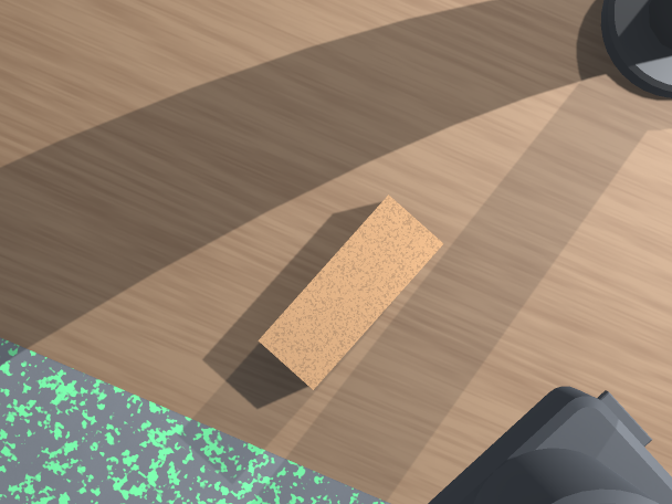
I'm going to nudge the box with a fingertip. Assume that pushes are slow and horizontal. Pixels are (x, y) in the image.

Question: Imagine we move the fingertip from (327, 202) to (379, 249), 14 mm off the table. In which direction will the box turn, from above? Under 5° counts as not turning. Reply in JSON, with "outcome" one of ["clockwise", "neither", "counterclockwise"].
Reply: {"outcome": "clockwise"}
